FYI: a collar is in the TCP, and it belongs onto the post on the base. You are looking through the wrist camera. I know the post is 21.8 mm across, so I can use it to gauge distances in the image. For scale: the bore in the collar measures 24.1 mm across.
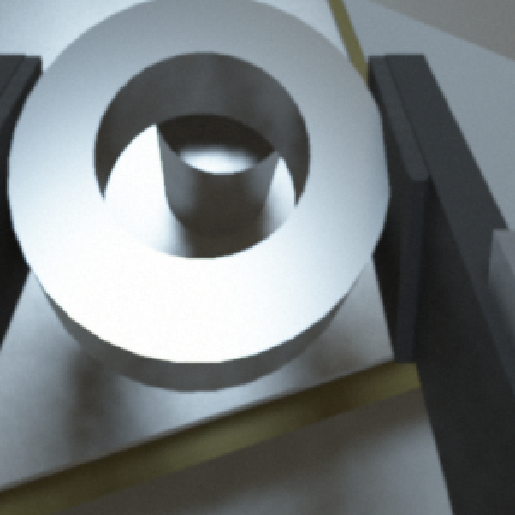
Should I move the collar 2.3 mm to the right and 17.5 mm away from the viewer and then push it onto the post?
No. Swing the collar's top 7.4 degrees toward the viewer, pivoting on its bottom. Then make that move, and slide it straight on.
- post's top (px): (224, 99)
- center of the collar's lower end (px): (200, 200)
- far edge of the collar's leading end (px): (211, 57)
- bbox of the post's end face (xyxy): [152, 34, 294, 171]
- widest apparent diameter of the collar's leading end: 337 px
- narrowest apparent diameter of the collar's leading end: 327 px
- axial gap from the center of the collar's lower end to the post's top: 10.9 mm
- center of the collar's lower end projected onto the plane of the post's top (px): (200, 219)
